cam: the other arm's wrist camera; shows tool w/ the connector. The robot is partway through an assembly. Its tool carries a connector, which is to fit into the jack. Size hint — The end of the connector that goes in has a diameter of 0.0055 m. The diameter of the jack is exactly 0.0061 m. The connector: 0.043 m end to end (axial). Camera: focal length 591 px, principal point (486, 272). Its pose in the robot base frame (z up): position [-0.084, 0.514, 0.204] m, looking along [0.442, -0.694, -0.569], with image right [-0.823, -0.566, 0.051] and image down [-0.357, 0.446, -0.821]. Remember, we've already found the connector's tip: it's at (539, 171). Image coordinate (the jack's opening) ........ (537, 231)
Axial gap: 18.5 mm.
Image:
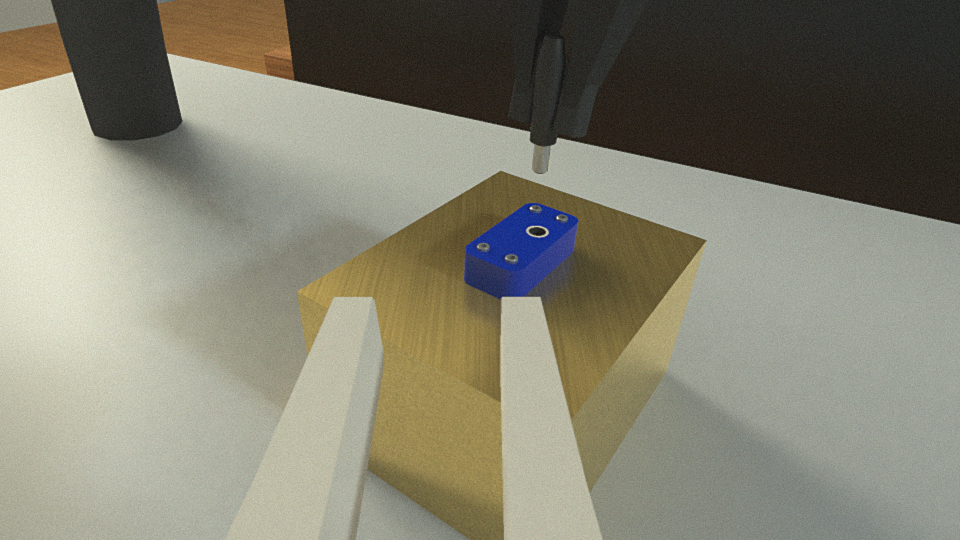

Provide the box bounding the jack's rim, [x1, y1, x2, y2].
[528, 227, 546, 236]

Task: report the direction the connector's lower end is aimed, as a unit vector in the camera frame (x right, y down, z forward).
[-0.05, 0.82, 0.57]

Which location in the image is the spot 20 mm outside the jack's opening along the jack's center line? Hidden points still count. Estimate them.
(543, 178)

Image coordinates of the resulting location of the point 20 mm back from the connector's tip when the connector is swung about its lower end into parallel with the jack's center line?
(545, 114)

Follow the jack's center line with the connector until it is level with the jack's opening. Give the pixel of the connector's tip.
(534, 219)

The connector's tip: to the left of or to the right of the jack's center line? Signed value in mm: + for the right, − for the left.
-1.6

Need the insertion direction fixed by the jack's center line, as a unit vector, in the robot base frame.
[0.00, 0.00, -1.00]

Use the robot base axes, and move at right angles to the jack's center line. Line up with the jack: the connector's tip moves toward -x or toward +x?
-x

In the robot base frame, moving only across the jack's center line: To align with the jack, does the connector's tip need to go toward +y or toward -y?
+y

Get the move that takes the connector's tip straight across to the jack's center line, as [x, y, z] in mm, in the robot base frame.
[-5.2, 6.6, 0.0]

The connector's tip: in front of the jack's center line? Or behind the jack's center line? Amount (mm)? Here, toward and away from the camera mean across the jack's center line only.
8.2 mm behind

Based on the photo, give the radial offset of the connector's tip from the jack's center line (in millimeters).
8.3
